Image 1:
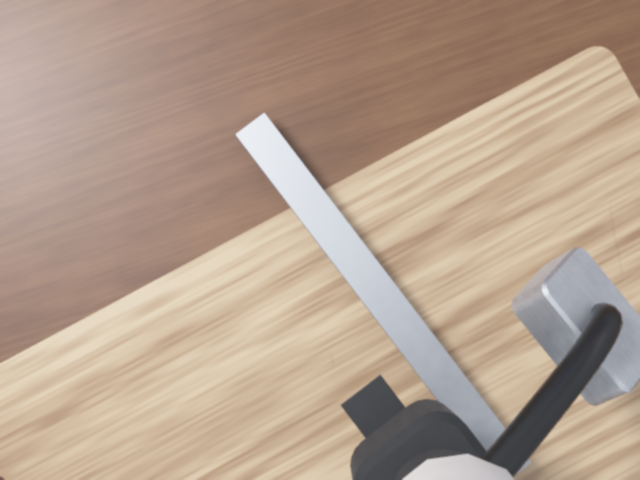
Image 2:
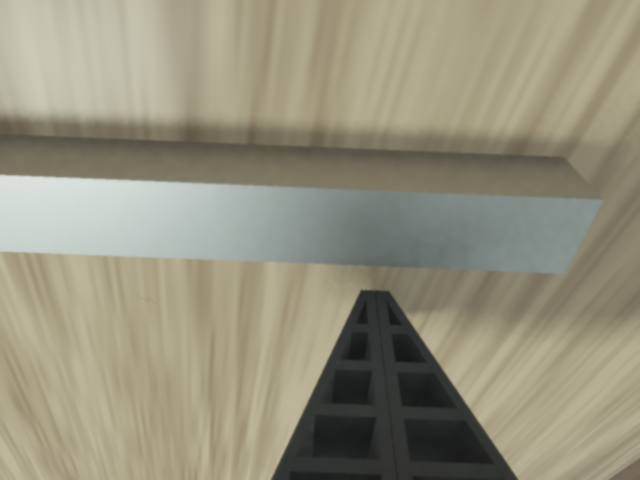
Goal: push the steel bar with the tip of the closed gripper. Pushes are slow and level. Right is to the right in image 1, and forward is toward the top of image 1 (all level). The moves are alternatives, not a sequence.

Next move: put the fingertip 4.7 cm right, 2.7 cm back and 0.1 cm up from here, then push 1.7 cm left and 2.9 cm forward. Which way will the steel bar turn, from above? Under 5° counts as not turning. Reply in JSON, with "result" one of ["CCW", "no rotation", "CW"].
{"result": "no rotation"}

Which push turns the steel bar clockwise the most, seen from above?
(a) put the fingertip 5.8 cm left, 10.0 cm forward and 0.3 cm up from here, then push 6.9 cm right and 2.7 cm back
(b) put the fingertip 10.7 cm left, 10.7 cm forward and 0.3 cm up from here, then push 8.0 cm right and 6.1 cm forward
(b)

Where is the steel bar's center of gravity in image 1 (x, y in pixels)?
[381, 296]
